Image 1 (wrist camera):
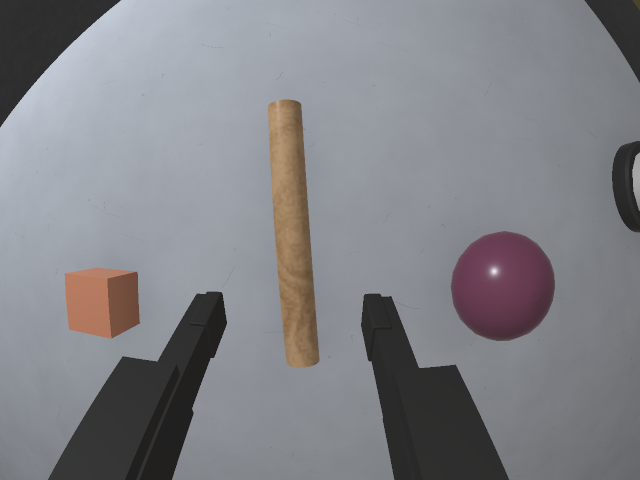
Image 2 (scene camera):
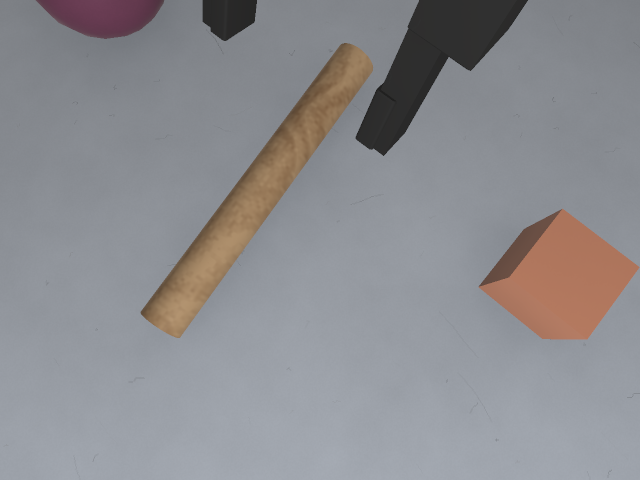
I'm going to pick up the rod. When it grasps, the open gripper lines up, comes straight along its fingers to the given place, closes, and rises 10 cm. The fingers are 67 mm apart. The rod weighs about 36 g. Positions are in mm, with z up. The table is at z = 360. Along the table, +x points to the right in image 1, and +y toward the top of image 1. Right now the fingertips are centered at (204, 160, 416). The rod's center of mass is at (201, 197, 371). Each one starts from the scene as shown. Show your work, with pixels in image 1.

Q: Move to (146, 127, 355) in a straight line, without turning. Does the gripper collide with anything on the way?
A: Path of the gripper's tip: (292, 310) to (217, 333)
Height above the table: 56 mm to -5 mm
After 47 mm, a finger hits the rod at (304, 338).
Answer: Yes

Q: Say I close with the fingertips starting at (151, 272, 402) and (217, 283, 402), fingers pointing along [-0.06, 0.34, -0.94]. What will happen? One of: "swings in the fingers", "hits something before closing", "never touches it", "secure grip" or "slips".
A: Open fingertips: (203, 101) and (319, 78)
Their height above the table: 42 mm
Way in: clear.
Between the pads: nothing. They close 19 mm short of it.
Answer: never touches it

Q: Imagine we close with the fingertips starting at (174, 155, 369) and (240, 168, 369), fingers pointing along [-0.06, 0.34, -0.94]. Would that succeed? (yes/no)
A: Open fingertips: (251, 299) and (355, 279)
Their height above the table: 9 mm
Way in: clear.
The fingers overlap it by 16 mm from their tips.
Width at the pads: 22 mm
Once gripped, the pads press on it about 5° from head-on.
Weight: about 36 g
Center of mass: (292, 233)
The pads can hold that.
Answer: yes
